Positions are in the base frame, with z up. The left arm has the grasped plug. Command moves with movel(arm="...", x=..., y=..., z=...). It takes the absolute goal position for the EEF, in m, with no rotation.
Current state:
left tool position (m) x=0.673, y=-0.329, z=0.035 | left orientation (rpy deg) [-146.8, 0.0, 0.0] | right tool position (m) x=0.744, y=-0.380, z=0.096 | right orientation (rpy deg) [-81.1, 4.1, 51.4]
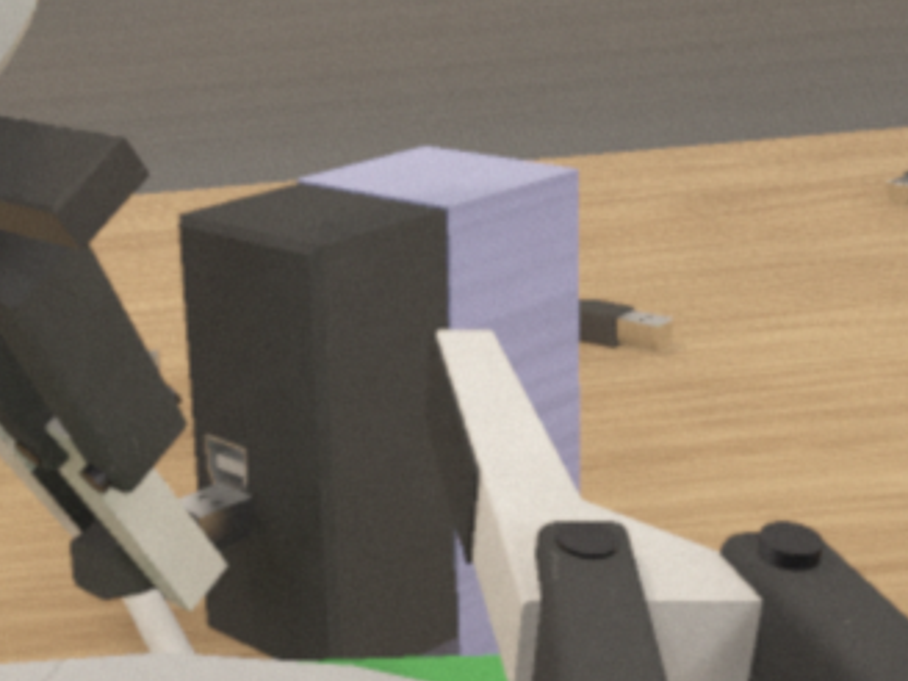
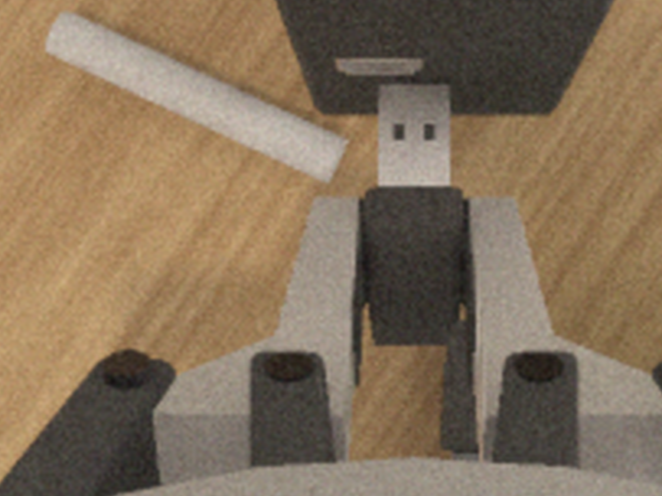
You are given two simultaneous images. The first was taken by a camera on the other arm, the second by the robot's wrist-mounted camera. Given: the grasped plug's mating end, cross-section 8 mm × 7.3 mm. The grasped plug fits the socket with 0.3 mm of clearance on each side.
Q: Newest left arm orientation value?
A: [-146.8, 0.0, 0.0]

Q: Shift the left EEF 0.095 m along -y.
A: movel(arm="left", x=0.673, y=-0.424, z=0.035)
